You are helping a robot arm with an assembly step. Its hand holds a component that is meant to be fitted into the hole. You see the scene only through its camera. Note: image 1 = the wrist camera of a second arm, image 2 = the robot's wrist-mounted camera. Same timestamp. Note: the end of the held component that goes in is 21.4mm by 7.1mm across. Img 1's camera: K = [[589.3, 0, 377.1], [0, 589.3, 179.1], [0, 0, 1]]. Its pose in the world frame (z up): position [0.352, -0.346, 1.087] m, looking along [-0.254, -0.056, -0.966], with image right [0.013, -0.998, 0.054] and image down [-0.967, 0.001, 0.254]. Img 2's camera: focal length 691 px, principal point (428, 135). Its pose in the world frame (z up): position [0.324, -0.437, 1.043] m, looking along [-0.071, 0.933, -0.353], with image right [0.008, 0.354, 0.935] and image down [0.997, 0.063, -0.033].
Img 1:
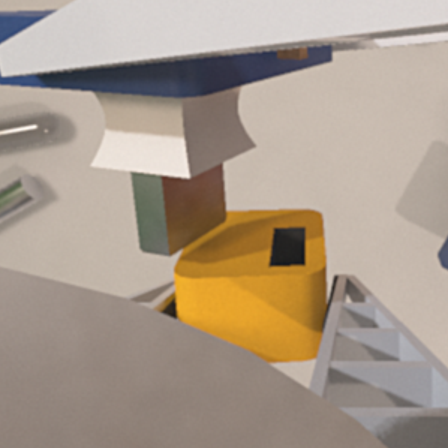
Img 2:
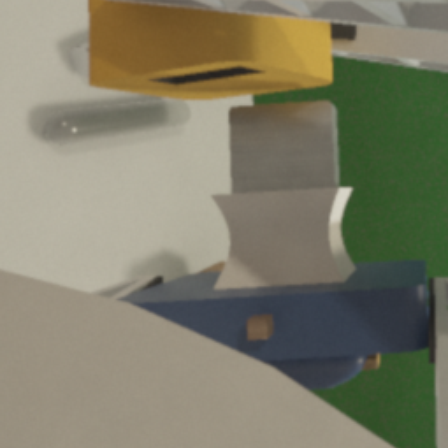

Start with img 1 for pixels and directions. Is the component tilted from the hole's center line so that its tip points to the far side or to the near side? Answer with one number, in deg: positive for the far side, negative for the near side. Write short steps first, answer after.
If it were straight, the component would be seen about 68° from end-on
It's seen about 68° from end-on
Its rear end leans 68 - 68 = 0°
=> 0

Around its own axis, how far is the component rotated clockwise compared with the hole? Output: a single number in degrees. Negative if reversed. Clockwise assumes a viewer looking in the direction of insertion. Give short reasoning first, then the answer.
Across its tip, its midline runs from (173, 234) to (199, 238)
Matched to the hole, that would run from (170, 236) to (202, 235)
So it's rolled about 25° clockwise
=> +25
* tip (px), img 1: (186, 236)
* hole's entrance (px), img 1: (288, 245)
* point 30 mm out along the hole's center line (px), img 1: (284, 114)
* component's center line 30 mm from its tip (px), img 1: (173, 99)
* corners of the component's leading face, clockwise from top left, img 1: (142, 252), (200, 218), (225, 221), (170, 256)
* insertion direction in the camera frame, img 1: [-0.02, 0.96, 0.30]
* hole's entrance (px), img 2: (206, 76)
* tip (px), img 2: (283, 105)
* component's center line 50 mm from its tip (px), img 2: (292, 345)
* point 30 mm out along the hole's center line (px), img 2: (209, 239)
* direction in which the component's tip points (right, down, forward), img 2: [-0.06, -0.99, 0.08]
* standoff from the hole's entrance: 3.4 mm
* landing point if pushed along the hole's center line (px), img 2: (282, 89)
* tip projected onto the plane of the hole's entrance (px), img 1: (187, 250)
